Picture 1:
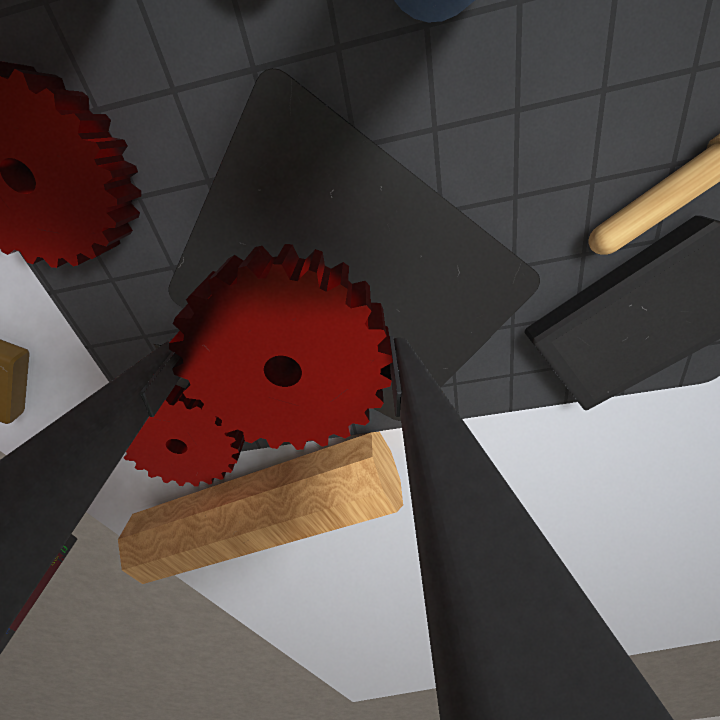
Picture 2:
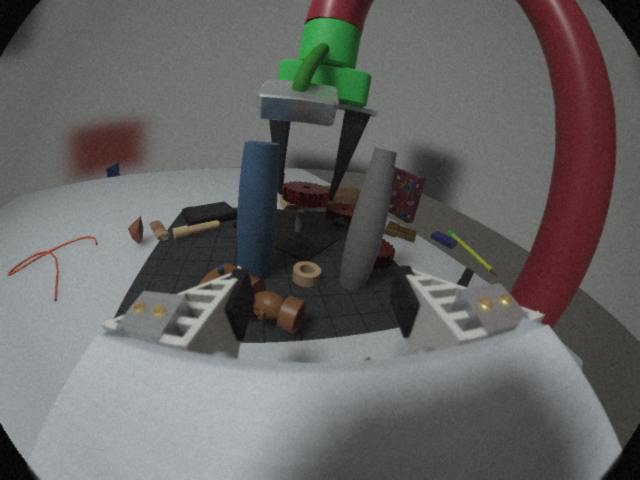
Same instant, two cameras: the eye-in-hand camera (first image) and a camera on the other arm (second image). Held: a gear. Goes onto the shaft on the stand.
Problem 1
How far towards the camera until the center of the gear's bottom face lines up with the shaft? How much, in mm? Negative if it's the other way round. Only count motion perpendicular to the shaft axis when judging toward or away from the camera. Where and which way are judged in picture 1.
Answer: 1
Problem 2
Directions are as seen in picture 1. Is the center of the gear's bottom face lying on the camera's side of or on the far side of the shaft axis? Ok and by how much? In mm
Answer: 1 mm to the far side
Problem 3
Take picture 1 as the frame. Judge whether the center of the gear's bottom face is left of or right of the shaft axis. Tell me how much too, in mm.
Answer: 3 mm left
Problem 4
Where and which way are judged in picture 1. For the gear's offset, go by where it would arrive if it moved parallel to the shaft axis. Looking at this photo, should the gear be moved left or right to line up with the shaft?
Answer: It should be moved right.
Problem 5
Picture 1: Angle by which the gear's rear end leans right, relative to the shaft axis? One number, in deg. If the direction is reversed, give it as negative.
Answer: 0.0
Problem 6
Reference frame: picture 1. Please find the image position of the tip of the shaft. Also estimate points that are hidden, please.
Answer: [310, 317]
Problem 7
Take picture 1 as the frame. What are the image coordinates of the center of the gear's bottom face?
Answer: [292, 341]
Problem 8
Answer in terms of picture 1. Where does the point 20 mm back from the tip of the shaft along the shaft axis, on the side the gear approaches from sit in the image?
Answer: [301, 349]
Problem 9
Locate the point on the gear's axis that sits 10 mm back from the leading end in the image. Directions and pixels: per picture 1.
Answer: [286, 360]
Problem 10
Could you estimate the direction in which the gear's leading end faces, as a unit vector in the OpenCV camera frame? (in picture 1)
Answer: [0.00, -0.54, 0.84]
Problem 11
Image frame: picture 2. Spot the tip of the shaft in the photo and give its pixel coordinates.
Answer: [300, 210]
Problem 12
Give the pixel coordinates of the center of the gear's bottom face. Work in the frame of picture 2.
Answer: [305, 199]
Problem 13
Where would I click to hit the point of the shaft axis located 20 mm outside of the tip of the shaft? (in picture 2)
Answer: [302, 195]
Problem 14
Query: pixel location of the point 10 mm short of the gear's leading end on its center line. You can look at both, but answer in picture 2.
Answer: [306, 191]
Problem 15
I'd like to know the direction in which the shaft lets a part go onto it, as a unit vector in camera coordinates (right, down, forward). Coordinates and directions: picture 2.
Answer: [-0.15, 0.88, 0.45]
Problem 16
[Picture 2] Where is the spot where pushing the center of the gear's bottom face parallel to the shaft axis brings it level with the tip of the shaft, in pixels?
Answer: [303, 211]
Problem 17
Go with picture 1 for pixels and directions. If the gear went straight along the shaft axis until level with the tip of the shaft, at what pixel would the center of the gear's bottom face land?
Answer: [299, 317]
